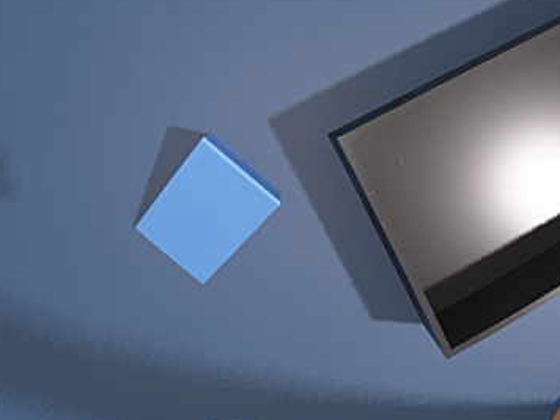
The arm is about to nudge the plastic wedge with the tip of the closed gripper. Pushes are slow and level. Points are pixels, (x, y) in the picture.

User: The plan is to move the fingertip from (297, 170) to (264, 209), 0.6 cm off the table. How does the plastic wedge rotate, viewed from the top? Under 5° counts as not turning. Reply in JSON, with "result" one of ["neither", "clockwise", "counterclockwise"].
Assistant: {"result": "clockwise"}
